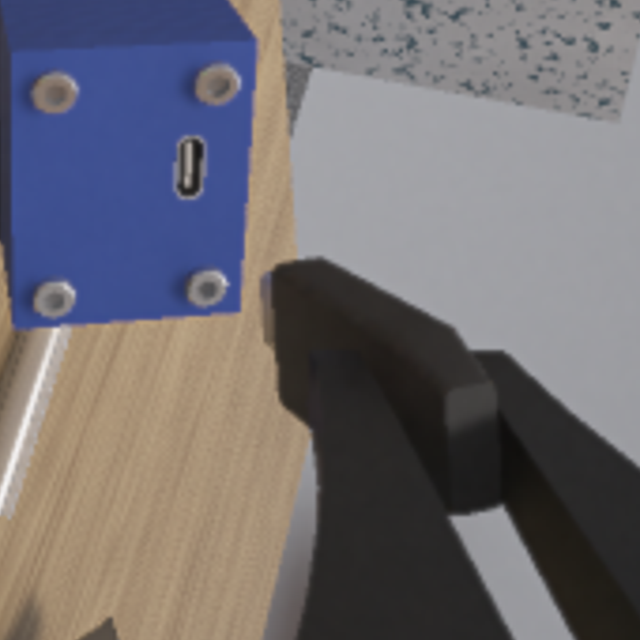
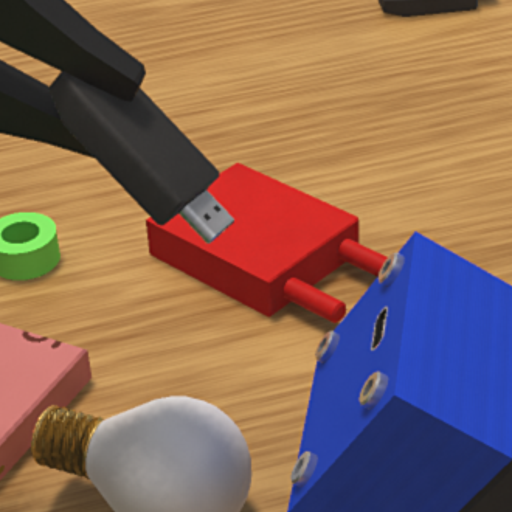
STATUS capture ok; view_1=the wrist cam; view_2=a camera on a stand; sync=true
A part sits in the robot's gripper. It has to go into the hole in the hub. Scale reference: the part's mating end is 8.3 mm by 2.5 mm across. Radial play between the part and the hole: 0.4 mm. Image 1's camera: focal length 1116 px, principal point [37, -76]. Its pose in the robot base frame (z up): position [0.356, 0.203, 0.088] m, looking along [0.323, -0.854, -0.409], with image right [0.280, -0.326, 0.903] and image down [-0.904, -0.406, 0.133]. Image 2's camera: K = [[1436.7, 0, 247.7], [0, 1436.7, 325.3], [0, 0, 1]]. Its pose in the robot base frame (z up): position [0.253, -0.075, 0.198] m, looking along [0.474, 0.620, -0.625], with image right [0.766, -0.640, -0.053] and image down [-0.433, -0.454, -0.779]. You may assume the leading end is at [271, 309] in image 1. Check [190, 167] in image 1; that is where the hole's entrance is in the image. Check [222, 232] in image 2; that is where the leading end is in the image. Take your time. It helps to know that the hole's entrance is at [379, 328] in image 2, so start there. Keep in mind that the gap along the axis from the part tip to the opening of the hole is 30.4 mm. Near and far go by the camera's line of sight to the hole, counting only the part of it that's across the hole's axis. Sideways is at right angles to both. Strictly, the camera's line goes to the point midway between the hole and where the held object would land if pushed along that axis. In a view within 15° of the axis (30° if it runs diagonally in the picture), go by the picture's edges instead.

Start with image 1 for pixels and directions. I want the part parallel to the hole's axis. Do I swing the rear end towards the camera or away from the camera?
Away

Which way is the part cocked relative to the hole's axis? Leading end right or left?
Left

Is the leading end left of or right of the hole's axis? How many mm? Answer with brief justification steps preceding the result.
Leading end at [271, 309], hole at [190, 167]
Gap along the axis ≈ 30.4 mm
Pushed straight in, it lands at [200, 164]
Its miss has a component of 10.5 px right
Scale that way ≈ 7.5 px/mm
Offset = 10.5 / 7.5 = 1.4 mm
=> Right, 1.4 mm

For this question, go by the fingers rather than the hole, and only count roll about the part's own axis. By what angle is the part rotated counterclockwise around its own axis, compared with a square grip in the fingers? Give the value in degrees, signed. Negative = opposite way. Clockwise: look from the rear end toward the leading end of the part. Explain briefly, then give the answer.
Across its leading end, its midline runs from [268, 271] to [273, 347]
Square in the fingers, that would run from [271, 270] to [271, 347]
So it's rolled about 4° counterclockwise
=> +4
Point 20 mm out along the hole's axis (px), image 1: [231, 255]
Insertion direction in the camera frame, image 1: [-0.11, -0.31, 0.94]
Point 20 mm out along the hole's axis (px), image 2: [274, 270]
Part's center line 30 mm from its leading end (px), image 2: [91, 94]
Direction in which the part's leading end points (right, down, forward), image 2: [0.69, 0.73, 0.02]
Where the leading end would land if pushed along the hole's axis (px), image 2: [384, 321]

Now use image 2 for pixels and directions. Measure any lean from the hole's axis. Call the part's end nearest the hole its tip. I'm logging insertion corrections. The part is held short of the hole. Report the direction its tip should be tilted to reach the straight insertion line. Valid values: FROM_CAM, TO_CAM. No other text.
FROM_CAM

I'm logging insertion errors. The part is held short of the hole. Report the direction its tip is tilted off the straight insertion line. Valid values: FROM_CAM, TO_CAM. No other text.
TO_CAM
